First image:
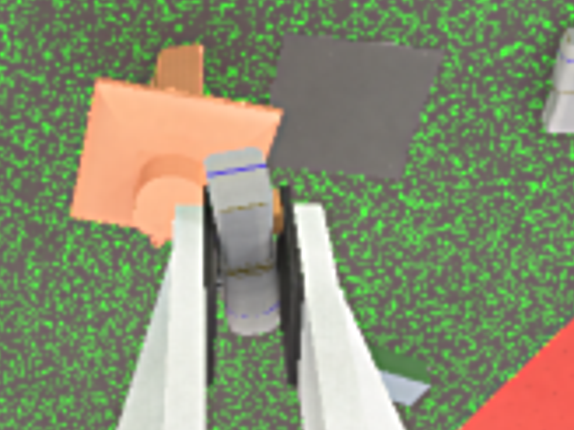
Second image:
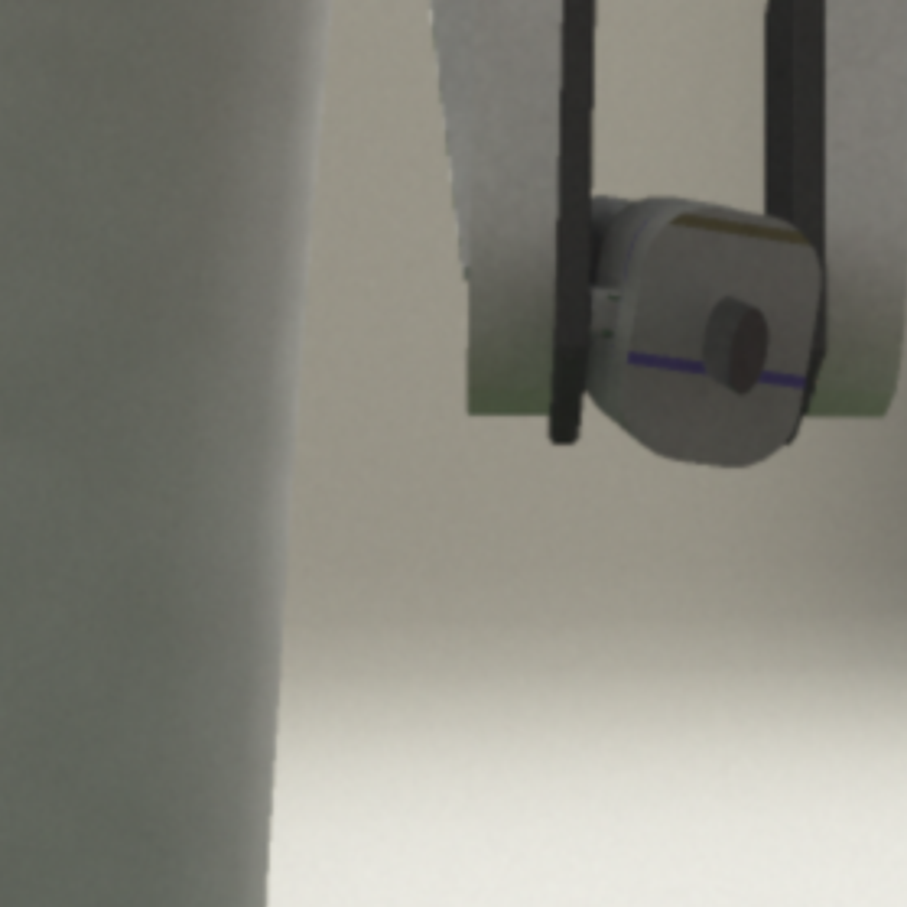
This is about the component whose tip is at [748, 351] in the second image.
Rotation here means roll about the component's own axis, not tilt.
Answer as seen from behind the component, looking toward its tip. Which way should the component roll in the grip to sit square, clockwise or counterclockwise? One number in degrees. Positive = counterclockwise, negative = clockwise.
-8.1

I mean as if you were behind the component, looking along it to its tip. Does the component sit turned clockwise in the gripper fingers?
no

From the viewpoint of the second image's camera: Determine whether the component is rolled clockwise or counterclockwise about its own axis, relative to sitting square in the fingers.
clockwise

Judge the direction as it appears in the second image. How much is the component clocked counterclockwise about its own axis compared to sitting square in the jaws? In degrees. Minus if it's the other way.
-8.1

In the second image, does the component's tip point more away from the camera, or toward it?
toward
